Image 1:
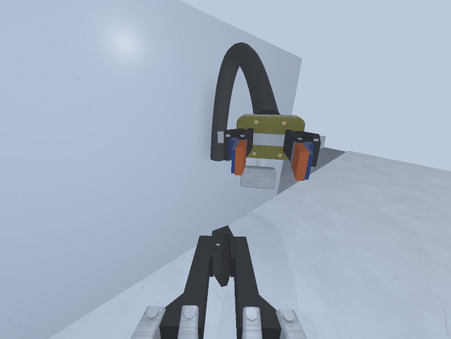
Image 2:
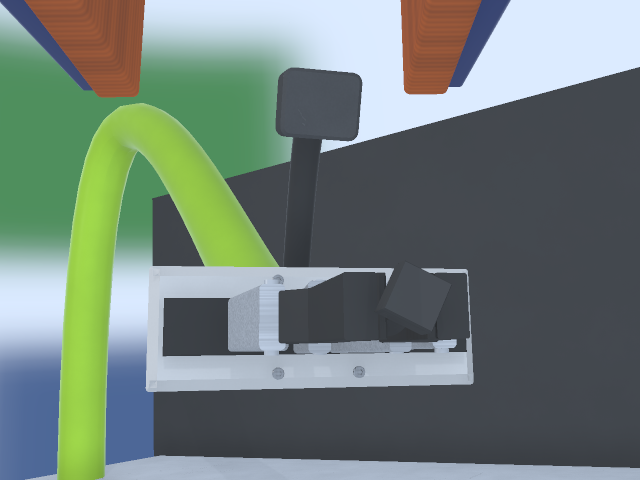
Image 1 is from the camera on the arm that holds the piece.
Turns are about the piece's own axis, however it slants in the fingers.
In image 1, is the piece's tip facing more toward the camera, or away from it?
away

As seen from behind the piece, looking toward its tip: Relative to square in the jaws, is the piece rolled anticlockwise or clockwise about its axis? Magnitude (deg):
anticlockwise, 26 degrees
